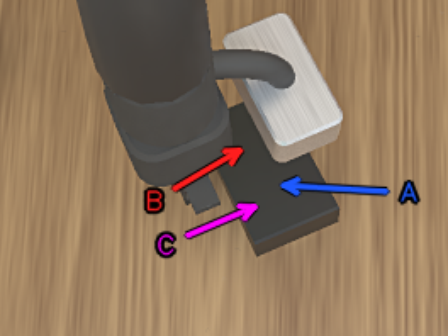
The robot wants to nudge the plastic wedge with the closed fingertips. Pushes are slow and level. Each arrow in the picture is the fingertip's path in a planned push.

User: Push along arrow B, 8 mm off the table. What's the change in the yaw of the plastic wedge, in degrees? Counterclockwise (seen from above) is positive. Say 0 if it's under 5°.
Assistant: -21
